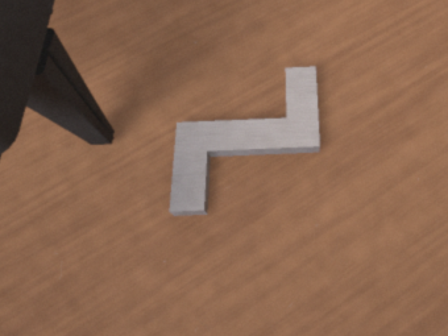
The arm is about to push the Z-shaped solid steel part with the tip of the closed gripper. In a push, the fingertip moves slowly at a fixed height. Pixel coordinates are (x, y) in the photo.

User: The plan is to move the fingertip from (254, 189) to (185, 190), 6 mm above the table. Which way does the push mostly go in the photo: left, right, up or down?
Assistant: left

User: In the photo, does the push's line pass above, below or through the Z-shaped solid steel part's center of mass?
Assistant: Below it

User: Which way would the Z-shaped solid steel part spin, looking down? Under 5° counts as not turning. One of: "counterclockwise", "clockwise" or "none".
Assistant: clockwise
